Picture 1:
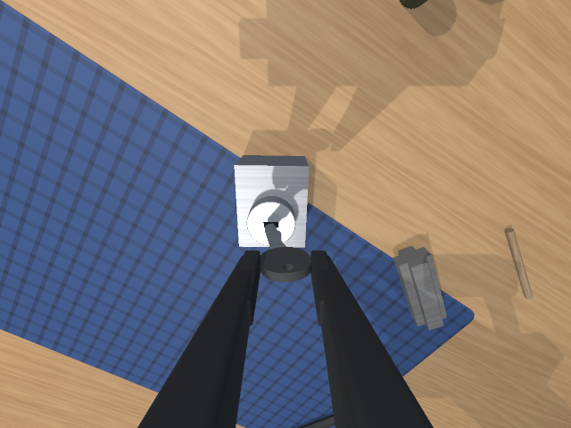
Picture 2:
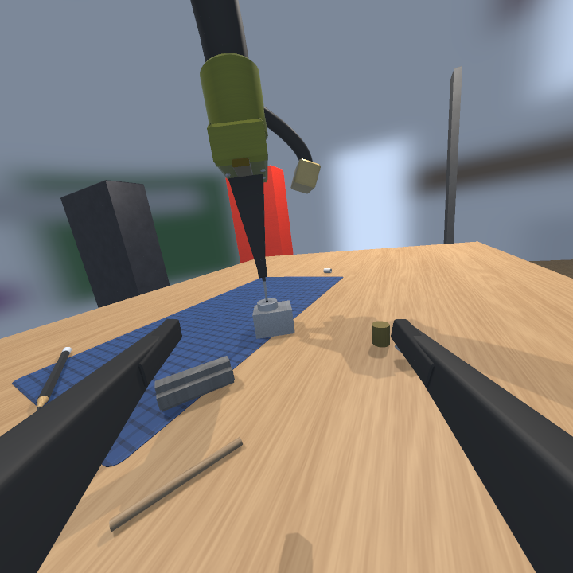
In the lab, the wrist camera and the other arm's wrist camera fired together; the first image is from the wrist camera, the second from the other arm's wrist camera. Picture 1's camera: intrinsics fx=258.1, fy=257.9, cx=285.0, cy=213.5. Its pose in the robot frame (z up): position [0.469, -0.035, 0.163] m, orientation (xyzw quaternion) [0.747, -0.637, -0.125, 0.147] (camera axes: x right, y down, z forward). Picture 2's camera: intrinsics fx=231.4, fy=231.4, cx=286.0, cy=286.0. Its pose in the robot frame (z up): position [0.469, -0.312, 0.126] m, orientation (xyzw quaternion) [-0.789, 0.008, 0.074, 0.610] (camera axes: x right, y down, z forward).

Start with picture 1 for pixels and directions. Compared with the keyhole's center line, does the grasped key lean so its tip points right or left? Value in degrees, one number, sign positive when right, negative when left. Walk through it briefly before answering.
Tip at (271, 226)
30 mm back along its center line: (281, 253)
If it were straight, that would be at (267, 256)
The difference has a component of 14.1 px right
At about 2.43 px/mm, that's 14.1 / 2.43 = 5.8 mm
Its rear end leans asin(5.8 / 30) = 11° that way, so its tip points left
=> -11
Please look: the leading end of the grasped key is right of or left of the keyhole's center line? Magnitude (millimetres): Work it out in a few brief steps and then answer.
Tip at (271, 226), keyhole at (271, 224)
Gap along the axis ≈ 1.4 mm
Pushed straight in, it lands at (271, 224)
Its miss has a component of 0.0 px right
Scale that way ≈ 1.91 px/mm
Offset = 0.0 / 1.91 = 0.0 mm
=> 0.0 mm
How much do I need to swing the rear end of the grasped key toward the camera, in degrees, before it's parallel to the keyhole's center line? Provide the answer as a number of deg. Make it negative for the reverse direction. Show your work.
Tip at (271, 226)
30 mm back along its center line: (281, 253)
If it were straight, that would be at (267, 256)
The difference has a component of 3.8 px toward the camera
At about 2.1 px/mm, that's 3.8 / 2.1 = 1.8 mm
Its rear end leans asin(1.8 / 30) = 3° that way, so its tip points away from the camera
=> -3
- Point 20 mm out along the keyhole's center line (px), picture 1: (268, 243)
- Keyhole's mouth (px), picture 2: (266, 301)
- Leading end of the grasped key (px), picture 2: (266, 300)
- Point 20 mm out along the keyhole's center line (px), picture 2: (264, 286)
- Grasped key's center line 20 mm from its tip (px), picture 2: (264, 286)
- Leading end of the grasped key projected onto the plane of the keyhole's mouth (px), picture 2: (266, 301)
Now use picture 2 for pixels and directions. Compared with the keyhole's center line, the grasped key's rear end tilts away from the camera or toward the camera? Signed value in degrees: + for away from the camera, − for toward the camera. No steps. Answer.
-12
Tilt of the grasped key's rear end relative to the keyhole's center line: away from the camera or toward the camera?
Toward
